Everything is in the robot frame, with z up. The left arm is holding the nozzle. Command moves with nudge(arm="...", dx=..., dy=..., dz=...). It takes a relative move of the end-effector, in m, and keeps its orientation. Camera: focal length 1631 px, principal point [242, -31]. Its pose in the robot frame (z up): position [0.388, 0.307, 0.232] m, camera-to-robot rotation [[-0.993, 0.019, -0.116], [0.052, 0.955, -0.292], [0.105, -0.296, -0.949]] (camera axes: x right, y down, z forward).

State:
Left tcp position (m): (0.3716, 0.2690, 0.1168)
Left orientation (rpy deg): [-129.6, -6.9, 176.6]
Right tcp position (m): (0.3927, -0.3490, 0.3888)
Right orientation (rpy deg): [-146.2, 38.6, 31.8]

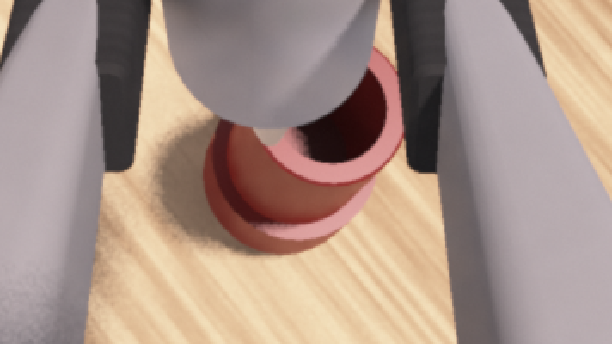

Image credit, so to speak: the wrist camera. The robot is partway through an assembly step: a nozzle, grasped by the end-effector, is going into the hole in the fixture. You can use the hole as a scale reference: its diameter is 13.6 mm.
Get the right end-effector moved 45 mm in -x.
nudge(arm="right", dx=-0.0450, dy=0.0000, dz=0.0000)
